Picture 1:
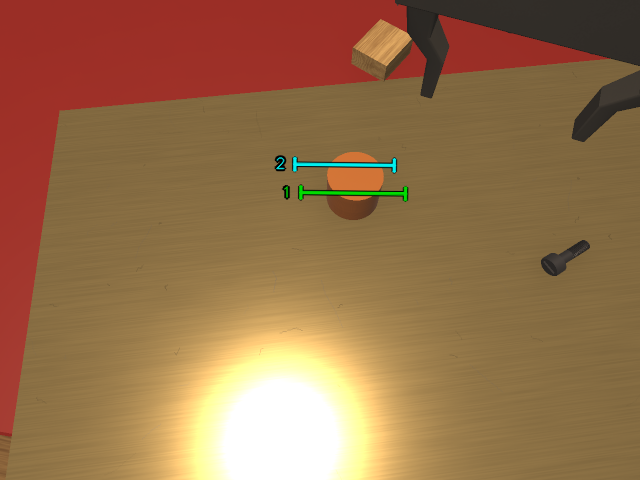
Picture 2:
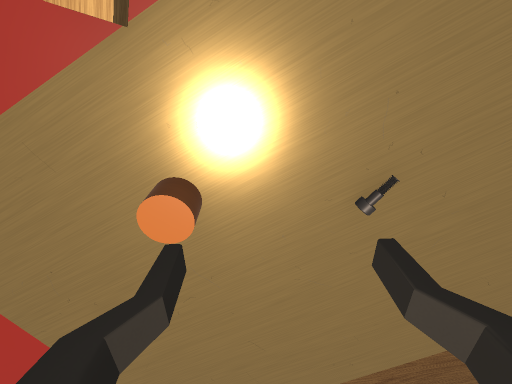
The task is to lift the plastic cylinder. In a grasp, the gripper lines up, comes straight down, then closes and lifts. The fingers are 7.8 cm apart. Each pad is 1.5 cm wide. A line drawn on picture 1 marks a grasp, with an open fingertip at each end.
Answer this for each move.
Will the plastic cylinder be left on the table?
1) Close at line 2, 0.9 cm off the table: Yes
